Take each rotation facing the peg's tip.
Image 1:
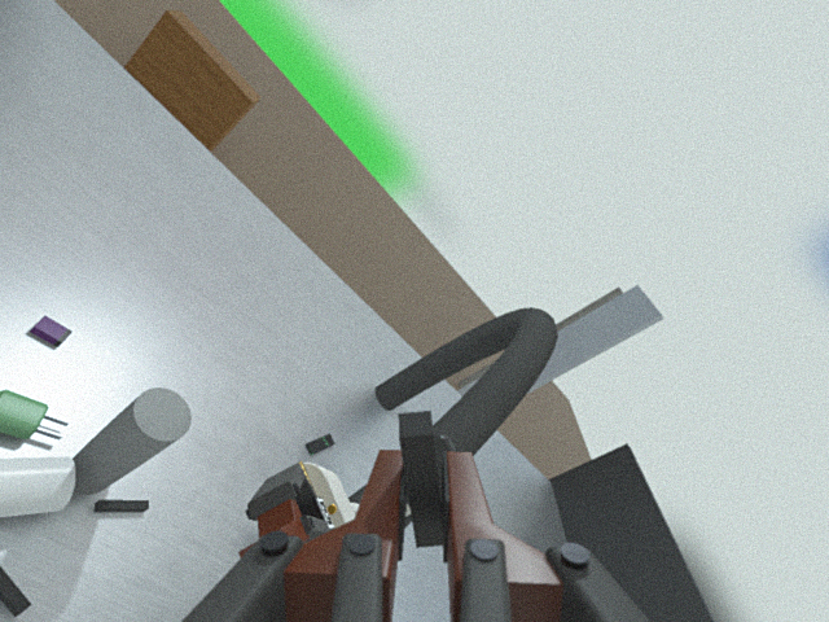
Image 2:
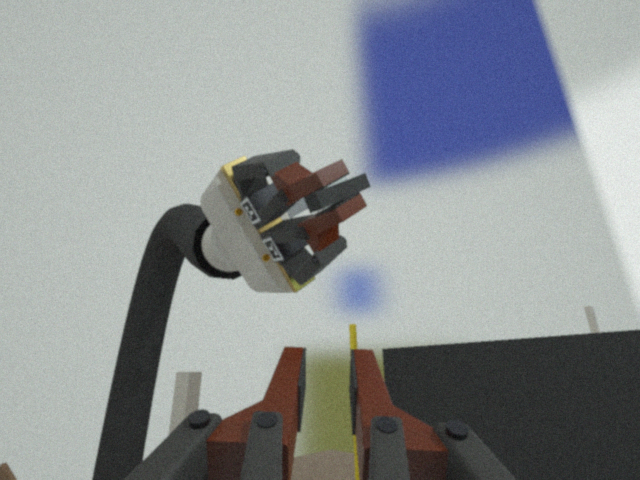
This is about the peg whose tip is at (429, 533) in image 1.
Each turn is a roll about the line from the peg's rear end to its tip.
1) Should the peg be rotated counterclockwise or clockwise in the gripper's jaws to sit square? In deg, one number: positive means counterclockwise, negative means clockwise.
4
